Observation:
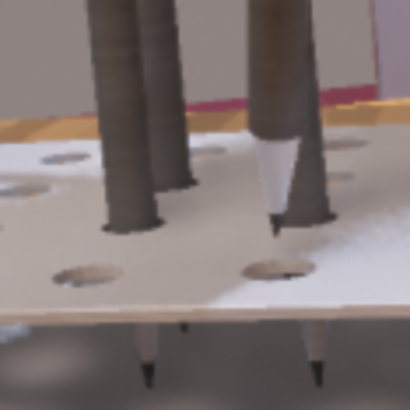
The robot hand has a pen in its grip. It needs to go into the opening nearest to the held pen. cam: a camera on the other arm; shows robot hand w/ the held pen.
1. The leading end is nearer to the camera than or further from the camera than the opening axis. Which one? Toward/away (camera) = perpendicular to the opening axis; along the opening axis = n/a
further
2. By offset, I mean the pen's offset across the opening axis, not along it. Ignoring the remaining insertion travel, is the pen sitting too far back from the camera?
Yes.
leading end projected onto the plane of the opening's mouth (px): (277, 254)
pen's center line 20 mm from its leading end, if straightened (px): (262, 92)
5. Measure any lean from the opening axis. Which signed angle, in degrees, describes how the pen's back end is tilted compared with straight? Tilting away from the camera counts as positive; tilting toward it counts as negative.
-21°
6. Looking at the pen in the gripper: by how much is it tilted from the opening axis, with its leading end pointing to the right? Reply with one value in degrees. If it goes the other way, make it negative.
-5
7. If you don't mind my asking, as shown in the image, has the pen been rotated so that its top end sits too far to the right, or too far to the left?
Its top end sits 5° too far to the right.
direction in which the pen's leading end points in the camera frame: [0.03, 0.91, 0.42]
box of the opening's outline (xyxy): [240, 258, 317, 281]
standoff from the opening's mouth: 3 mm
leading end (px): (275, 236)
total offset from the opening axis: 7 mm
